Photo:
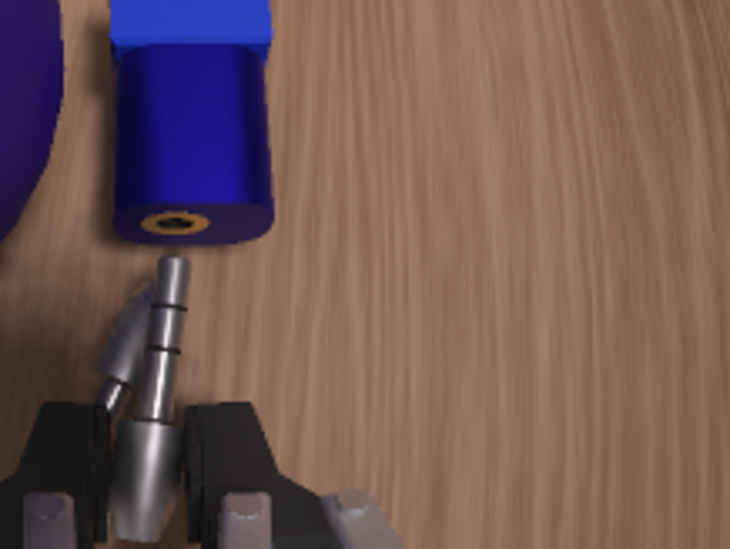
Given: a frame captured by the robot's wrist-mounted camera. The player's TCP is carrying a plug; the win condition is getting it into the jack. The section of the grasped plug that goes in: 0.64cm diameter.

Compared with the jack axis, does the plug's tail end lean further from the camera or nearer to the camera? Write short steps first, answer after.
If it were straight, the plug would be seen about 74° from end-on
It's seen about 78° from end-on
Its tail end leans 78 - 74 = 4° further from the camera, so its tip points nearer to the camera
=> further

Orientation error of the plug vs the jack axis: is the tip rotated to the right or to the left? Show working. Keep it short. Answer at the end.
Tip at [175, 257]
50 mm back along its center line: [136, 535]
If it were straight, that would be at [178, 540]
The difference has a component of 42.2 px to the left
At about 5.97 px/mm, that's 42.2 / 5.97 = 7.1 mm
Its tail end leans asin(7.1 / 50) = 8° that way, so its tip points to the right
=> right
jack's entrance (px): [175, 223]
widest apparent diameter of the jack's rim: 38 px
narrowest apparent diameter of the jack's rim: 12 px
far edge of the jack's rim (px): [175, 229]
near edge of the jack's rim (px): [175, 217]
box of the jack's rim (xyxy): [156, 217, 193, 229]
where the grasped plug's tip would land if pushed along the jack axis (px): [175, 221]
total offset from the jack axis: 1.7 mm
